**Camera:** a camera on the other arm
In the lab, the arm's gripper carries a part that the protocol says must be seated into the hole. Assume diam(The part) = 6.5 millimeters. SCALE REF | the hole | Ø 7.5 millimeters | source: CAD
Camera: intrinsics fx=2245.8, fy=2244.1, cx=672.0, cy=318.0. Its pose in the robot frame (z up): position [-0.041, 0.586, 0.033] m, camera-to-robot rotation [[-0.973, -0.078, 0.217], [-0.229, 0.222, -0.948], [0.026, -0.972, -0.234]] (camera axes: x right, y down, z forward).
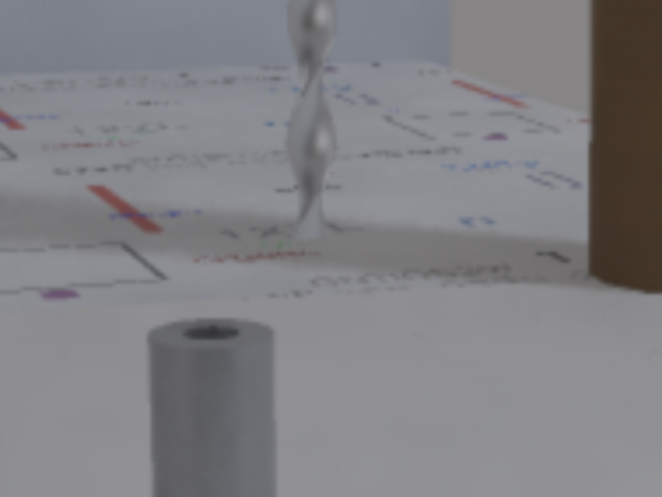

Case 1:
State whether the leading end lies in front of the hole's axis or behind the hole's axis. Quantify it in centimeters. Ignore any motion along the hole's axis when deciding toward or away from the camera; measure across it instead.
0.3 cm behind
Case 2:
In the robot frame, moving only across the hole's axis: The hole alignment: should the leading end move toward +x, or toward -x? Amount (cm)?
1.1 cm +x
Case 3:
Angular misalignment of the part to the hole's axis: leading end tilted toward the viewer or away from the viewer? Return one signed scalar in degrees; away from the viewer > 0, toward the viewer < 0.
-3
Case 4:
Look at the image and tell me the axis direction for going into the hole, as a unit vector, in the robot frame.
[0.00, 0.00, -1.00]
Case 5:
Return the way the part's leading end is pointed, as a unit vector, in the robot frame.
[0.00, 0.05, -1.00]
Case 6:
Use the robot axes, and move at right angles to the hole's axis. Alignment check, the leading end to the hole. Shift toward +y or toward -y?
+y
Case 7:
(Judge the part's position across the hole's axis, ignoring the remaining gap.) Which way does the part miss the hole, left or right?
right
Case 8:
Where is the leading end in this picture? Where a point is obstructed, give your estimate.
(310, 236)
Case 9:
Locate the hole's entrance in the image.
(211, 333)
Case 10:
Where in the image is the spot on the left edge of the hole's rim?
(182, 333)
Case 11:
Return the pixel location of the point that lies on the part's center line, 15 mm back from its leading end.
(311, 123)
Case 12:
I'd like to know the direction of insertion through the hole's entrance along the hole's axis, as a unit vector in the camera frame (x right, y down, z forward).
[-0.03, 0.97, 0.23]
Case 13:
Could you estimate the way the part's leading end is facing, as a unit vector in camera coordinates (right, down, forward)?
[-0.03, 0.98, 0.18]
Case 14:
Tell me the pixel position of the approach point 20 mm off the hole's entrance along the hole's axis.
(207, 182)
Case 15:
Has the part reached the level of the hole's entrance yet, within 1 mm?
No
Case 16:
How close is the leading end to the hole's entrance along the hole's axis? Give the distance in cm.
1.2 cm
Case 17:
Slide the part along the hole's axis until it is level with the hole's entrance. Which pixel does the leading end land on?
(311, 326)
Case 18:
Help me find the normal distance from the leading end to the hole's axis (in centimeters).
1.3
